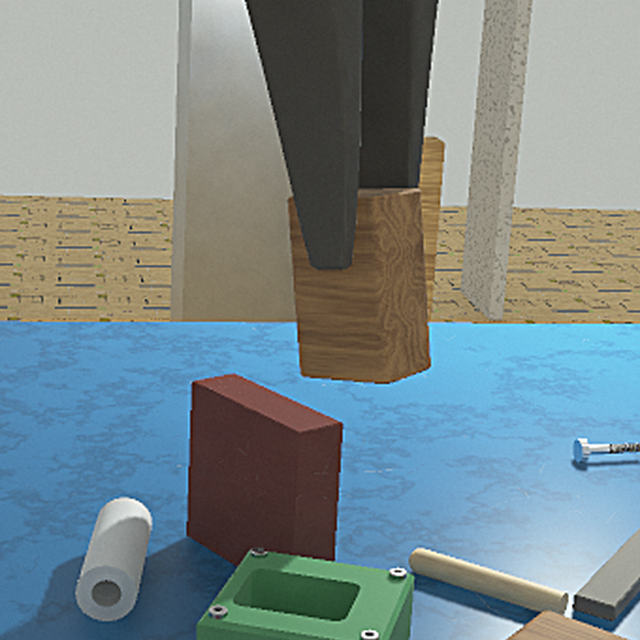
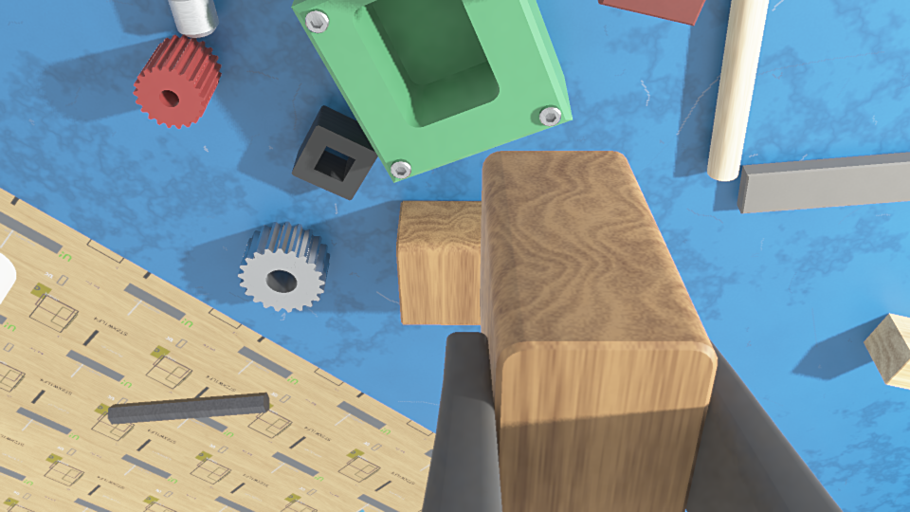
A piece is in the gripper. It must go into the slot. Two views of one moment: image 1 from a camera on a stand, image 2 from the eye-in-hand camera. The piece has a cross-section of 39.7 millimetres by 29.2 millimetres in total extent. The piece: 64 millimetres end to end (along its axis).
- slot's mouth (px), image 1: [297, 594]
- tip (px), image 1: [365, 372]
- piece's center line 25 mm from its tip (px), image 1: [361, 302]
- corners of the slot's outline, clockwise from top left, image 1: [254, 567], [363, 584], [344, 622], [229, 604]
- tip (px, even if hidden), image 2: [550, 236]
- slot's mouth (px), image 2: [428, 56]
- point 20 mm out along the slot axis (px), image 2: [425, 91]
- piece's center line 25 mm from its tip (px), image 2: [564, 303]
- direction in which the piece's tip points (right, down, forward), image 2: [0.00, -0.51, 0.86]
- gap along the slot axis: 76.3 mm
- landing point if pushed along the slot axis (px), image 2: [528, 67]
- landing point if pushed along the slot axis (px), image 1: [352, 570]

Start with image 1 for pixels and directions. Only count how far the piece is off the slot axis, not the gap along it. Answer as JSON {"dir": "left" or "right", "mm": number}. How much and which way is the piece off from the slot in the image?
{"dir": "right", "mm": 19.1}

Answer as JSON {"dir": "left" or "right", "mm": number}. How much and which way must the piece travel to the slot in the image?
{"dir": "left", "mm": 19.1}

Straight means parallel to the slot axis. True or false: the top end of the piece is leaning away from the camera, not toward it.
True

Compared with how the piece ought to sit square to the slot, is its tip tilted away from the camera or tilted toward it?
Toward it

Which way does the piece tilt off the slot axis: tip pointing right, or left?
right

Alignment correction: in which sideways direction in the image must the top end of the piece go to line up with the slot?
Right

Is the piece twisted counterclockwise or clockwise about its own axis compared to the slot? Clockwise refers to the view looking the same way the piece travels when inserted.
clockwise

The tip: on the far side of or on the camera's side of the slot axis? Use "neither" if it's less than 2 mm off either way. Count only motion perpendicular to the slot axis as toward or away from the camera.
far side
